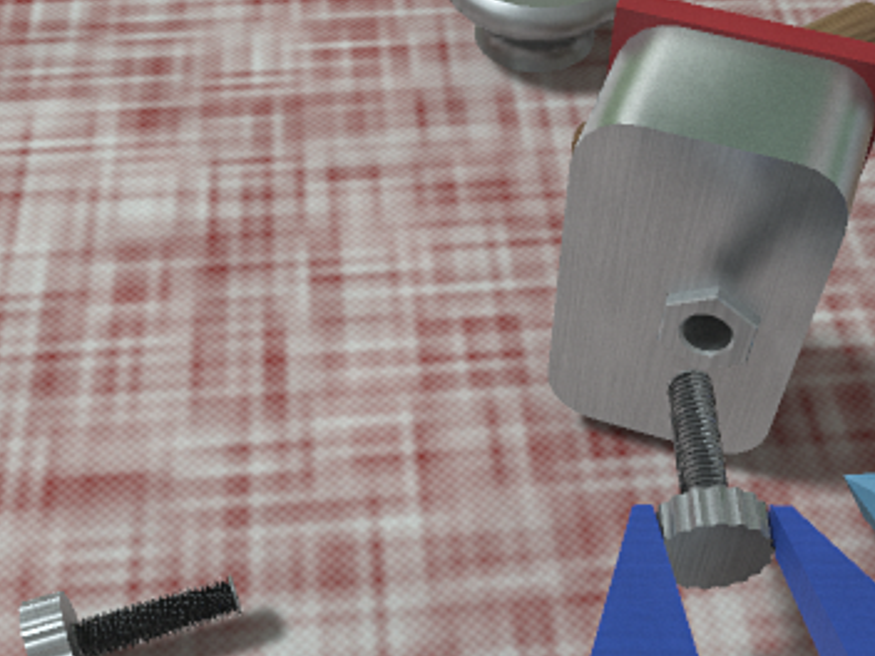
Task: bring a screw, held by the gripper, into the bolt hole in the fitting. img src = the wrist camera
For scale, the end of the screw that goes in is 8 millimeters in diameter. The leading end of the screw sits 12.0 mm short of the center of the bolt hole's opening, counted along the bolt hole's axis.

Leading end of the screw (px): (689, 383)
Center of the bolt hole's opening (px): (706, 335)
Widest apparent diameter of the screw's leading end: 45 px
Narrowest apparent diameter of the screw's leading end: 29 px
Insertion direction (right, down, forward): [0.33, -0.81, 0.49]
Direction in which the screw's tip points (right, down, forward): [0.00, -0.84, 0.54]
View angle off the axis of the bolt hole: 46°
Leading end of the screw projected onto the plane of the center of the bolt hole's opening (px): (705, 334)
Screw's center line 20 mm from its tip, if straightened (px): (660, 471)

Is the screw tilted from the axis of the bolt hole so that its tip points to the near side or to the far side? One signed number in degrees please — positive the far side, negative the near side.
3

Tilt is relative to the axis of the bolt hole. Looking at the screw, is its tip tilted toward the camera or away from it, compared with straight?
away

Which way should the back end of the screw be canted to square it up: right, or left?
It should be canted left.

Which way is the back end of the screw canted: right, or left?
It's canted right.
